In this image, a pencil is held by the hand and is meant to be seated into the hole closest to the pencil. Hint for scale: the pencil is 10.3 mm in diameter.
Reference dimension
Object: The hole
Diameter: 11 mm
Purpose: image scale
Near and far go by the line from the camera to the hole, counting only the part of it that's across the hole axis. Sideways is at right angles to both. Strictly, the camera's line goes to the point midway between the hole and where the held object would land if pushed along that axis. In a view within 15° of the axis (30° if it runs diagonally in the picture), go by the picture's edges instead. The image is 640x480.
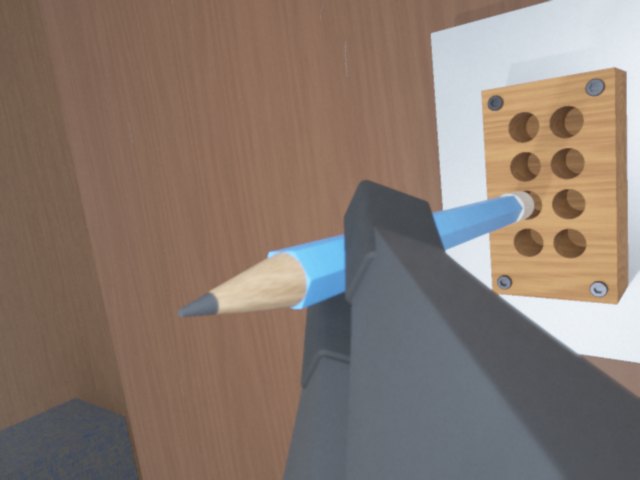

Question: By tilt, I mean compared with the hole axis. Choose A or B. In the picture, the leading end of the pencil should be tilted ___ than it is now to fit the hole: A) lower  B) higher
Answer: B
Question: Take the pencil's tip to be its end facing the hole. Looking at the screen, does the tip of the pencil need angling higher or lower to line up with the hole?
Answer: Higher
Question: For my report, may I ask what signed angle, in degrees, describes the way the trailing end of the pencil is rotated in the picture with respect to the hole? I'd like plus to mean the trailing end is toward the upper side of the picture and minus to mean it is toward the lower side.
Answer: +2°
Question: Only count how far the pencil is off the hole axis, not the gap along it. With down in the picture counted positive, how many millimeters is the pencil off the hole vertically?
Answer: -1 mm
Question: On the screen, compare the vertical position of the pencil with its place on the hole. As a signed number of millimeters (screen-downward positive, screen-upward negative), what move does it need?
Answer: +1 mm
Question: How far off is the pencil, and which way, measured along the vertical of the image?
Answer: 1 mm toward the top
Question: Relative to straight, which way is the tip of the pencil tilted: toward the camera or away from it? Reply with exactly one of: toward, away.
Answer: away
